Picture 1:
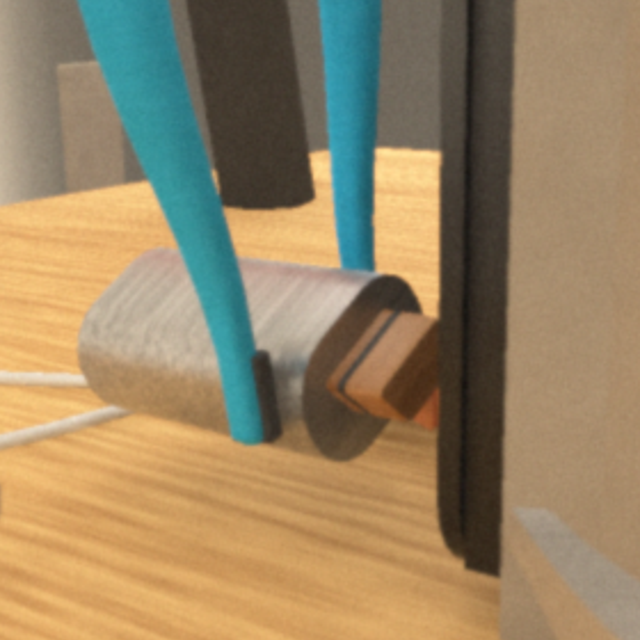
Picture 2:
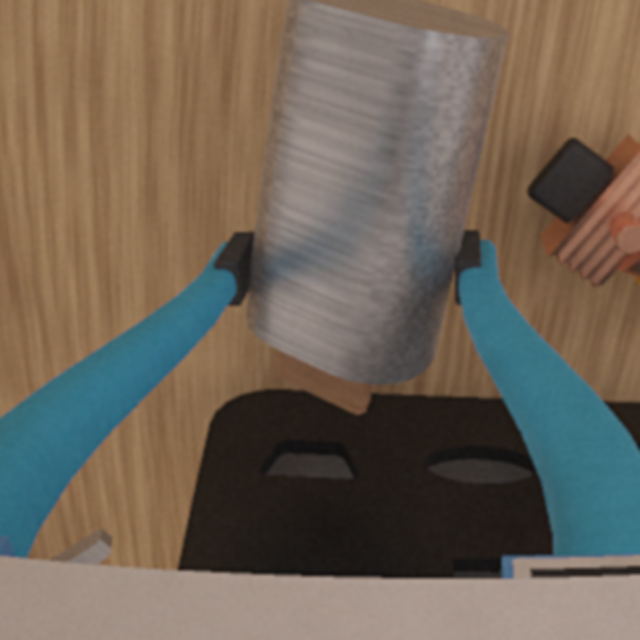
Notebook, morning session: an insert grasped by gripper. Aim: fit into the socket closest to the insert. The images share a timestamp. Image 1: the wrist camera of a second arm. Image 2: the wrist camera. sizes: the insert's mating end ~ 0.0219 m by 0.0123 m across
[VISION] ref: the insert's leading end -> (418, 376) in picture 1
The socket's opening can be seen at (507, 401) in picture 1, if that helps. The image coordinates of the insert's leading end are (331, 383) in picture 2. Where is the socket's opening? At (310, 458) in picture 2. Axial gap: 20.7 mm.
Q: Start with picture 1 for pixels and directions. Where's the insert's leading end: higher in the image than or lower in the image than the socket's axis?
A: Higher
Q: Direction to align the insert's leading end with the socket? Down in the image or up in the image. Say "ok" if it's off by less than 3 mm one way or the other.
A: ok
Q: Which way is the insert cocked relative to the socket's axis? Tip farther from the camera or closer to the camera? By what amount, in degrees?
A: Closer, 6°
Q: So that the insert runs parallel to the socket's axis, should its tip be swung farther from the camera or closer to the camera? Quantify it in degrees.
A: Farther, 6°
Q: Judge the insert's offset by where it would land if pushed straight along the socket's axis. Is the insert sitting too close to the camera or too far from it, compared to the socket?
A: Too far
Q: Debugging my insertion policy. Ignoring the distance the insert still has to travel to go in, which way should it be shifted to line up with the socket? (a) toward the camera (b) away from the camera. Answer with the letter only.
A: a
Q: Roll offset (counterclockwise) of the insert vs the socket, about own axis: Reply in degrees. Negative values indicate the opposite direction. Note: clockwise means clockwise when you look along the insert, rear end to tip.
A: -31
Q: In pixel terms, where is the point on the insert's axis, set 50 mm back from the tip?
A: (231, 343)
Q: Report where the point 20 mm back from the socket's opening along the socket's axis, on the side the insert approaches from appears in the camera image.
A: (410, 384)
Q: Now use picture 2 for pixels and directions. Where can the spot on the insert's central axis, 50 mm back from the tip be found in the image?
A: (369, 158)
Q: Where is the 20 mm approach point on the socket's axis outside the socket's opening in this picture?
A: (311, 385)
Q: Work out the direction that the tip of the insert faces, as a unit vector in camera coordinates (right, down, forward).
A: [-0.21, 0.86, 0.46]
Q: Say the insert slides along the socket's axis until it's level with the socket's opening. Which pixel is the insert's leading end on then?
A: (329, 459)
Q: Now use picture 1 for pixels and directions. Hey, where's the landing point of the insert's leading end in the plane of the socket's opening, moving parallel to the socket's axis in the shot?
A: (518, 394)
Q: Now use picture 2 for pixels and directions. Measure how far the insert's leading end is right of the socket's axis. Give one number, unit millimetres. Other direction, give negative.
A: +4
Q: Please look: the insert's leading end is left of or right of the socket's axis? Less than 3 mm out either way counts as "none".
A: Right
